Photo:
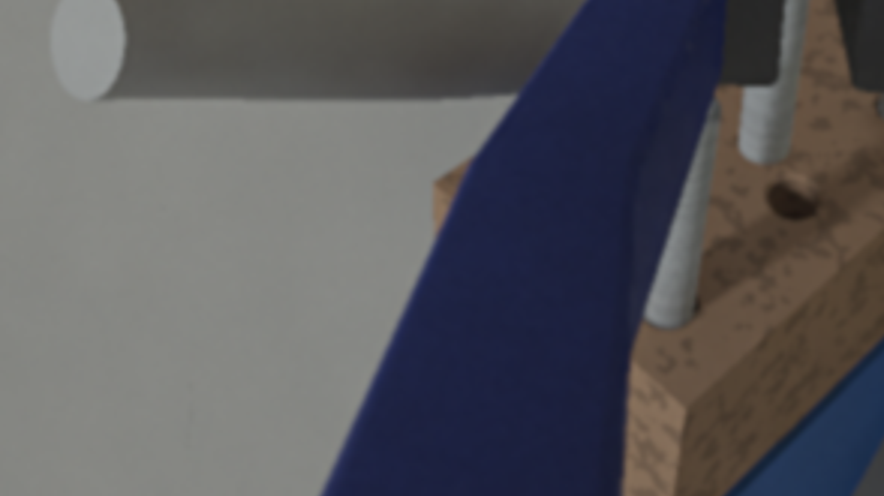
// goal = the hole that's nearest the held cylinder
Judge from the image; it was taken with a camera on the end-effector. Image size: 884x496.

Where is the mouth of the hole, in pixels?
(793, 196)

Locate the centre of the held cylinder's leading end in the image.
(763, 149)

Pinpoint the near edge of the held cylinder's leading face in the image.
(761, 163)

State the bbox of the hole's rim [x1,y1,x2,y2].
[767, 176, 819, 217]

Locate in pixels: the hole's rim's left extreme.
(768, 191)

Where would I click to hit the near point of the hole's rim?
(790, 217)

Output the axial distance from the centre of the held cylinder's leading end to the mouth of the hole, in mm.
11.3 mm

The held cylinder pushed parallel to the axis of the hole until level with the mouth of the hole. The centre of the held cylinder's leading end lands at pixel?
(754, 202)

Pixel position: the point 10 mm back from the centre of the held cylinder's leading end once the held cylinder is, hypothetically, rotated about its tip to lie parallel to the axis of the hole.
(772, 98)

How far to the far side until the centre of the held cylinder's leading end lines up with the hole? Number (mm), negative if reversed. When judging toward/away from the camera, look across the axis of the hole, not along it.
2.4

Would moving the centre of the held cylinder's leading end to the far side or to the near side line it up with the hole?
far side

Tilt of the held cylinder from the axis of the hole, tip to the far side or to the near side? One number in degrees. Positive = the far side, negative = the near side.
-1.0
